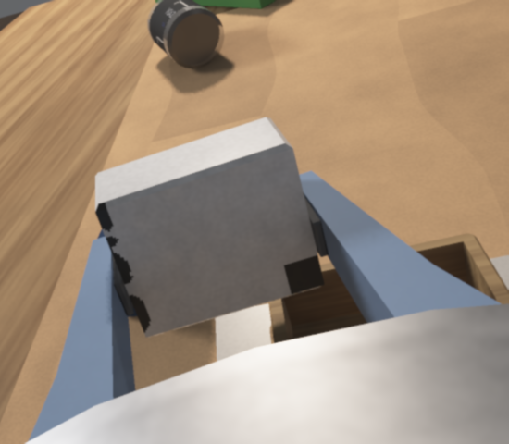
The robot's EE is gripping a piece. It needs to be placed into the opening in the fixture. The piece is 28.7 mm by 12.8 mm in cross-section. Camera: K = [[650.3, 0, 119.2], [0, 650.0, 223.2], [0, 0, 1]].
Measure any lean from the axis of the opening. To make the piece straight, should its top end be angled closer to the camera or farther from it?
It should be angled closer to the camera.
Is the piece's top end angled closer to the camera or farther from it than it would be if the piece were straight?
It's angled farther from the camera.
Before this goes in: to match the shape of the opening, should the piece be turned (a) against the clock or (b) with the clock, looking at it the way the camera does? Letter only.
b
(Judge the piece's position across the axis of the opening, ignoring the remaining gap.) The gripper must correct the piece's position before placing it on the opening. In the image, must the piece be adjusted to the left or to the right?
To the right
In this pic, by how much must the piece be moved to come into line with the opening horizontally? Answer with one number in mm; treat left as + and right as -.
-22.9 mm
